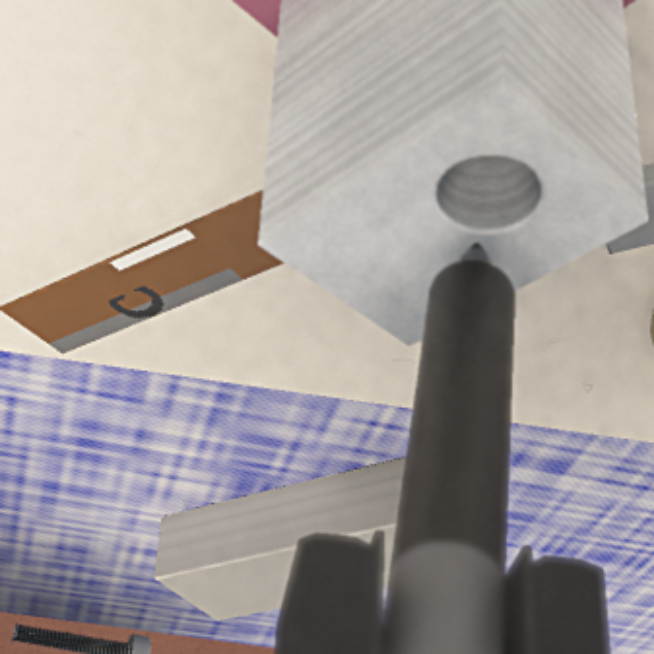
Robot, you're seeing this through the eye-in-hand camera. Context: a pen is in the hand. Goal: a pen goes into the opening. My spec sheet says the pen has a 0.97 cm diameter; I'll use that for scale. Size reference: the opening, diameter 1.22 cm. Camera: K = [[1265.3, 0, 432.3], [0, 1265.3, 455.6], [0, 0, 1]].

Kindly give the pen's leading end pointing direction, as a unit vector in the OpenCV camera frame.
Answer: [0.07, -0.61, 0.79]

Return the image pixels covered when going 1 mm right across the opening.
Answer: 8.7

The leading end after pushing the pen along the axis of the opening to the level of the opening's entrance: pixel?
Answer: [476, 234]

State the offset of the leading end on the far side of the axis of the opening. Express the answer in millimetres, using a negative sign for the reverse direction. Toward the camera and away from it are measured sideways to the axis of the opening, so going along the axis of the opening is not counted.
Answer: +6.5

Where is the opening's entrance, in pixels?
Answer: [488, 196]

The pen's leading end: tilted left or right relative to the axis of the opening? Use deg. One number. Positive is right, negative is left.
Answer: +3.0

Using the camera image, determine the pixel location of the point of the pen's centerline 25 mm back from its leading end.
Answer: [466, 362]

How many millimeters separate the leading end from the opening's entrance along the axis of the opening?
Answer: 1.8 mm

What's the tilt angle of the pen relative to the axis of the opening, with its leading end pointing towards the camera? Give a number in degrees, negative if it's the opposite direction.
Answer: -20.7

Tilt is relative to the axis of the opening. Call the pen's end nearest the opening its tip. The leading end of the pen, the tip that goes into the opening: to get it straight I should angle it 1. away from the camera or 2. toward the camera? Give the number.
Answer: 2
